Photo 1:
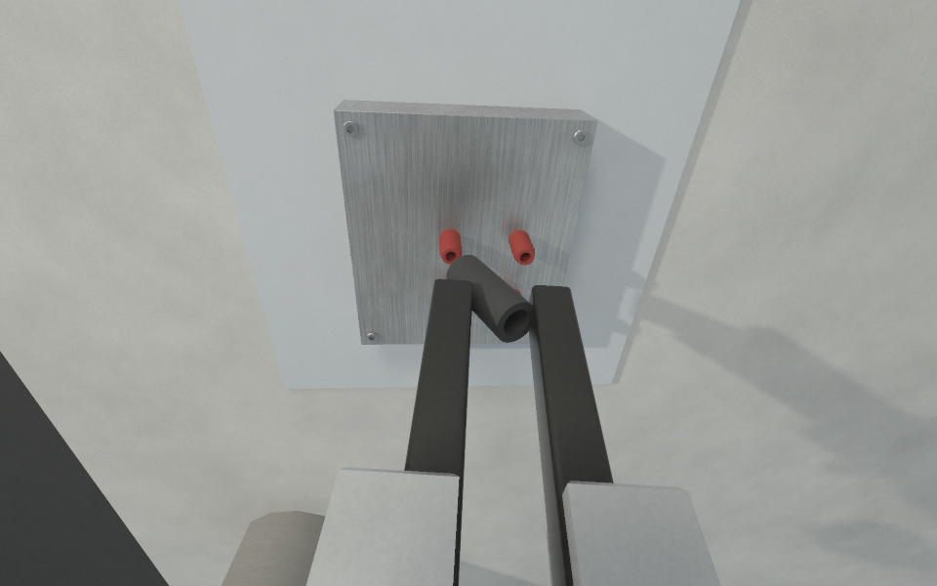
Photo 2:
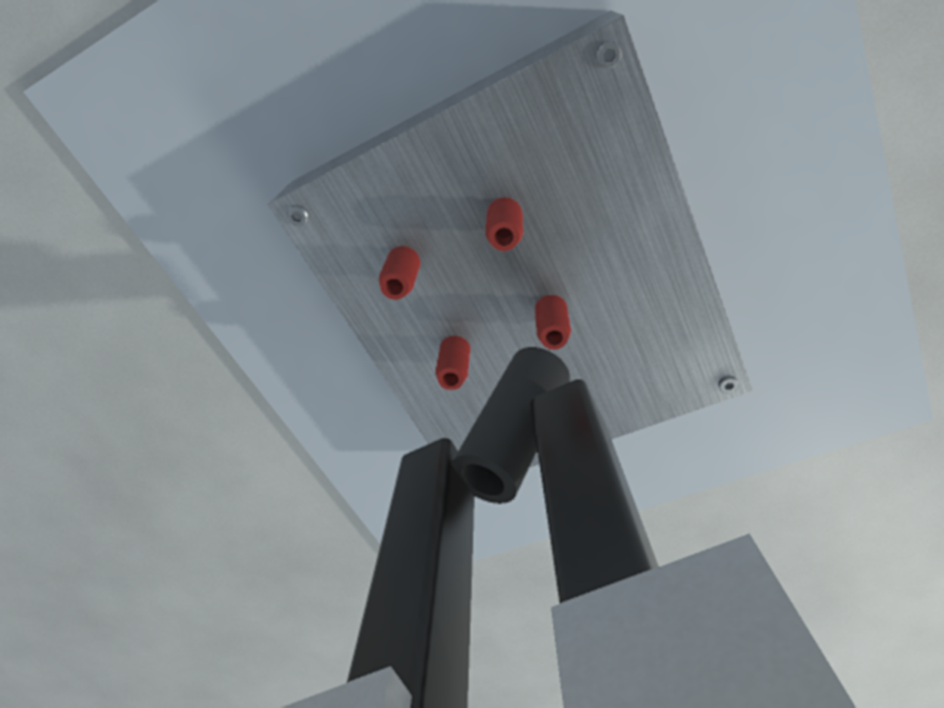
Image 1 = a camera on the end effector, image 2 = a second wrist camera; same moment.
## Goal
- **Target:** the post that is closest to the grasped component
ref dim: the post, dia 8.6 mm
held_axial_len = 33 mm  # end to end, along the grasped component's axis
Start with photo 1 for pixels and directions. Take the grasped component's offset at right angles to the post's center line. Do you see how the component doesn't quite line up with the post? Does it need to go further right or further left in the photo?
It needs to go further left.
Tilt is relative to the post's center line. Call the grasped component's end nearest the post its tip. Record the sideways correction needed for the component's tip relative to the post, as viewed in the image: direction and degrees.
Right, 24.8°
